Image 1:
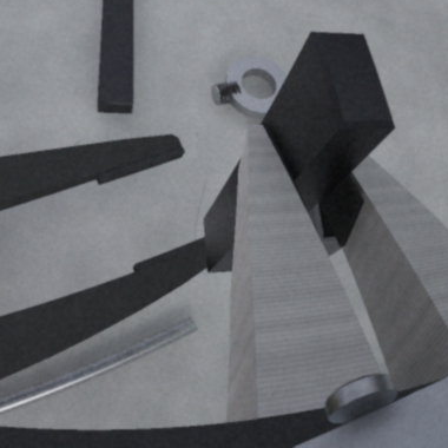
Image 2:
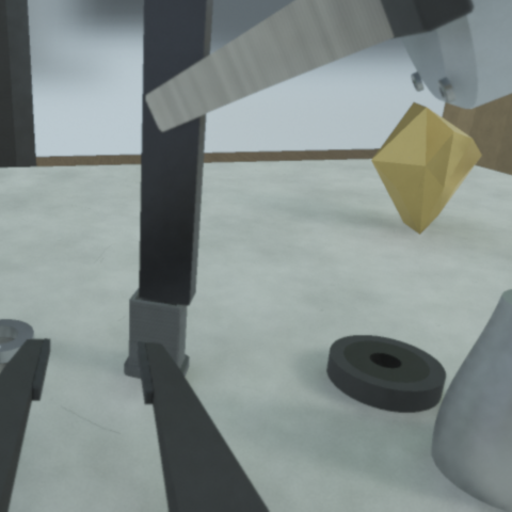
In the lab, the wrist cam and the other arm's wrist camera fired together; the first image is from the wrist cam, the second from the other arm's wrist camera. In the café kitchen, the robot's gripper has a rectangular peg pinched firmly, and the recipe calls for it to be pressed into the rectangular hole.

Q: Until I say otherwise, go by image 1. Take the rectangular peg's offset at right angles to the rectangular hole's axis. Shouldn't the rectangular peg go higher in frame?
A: Yes
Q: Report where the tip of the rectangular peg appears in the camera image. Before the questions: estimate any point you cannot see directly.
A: (220, 245)
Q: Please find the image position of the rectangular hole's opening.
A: (334, 212)
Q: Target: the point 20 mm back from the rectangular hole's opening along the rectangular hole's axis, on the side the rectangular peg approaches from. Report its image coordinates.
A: (359, 191)
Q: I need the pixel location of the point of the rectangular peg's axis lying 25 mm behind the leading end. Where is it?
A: (244, 217)
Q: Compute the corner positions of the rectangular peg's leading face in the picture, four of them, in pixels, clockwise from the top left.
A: (205, 222), (230, 221), (235, 269), (209, 270)
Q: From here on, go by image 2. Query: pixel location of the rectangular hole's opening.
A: (158, 296)
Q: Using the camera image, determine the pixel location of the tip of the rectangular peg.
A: (167, 297)
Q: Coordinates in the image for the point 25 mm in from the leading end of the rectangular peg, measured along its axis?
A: (170, 218)
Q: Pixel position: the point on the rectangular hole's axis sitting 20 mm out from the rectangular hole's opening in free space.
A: (160, 250)
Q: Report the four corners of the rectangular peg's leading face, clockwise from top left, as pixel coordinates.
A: (148, 289), (192, 295), (187, 306), (141, 298)
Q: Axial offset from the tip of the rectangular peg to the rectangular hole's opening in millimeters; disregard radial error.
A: 24.3 mm
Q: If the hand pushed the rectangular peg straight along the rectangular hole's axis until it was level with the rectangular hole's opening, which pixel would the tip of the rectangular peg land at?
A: (164, 366)
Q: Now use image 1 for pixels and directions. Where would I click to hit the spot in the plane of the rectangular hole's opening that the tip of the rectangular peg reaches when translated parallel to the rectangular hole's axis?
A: (203, 265)
